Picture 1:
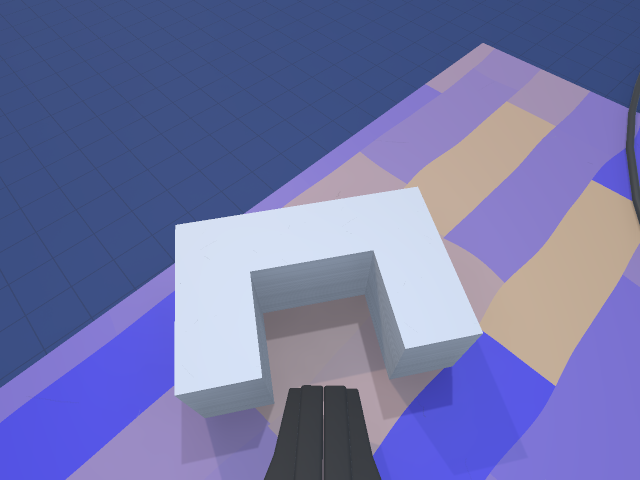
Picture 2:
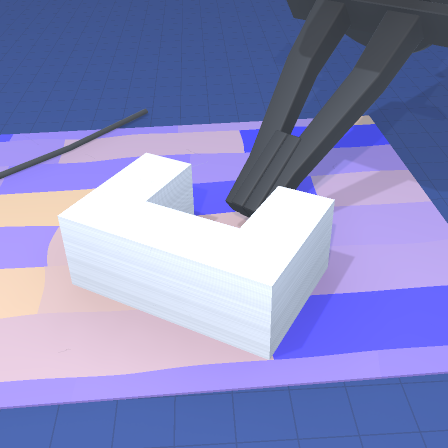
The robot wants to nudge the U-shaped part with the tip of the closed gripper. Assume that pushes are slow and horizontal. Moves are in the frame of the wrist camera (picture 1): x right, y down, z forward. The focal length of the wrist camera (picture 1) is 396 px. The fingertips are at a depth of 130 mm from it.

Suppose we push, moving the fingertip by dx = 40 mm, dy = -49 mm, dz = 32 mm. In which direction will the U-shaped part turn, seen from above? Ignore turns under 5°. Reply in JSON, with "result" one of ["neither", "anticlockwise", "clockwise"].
{"result": "anticlockwise"}

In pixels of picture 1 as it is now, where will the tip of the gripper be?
(420, 249)
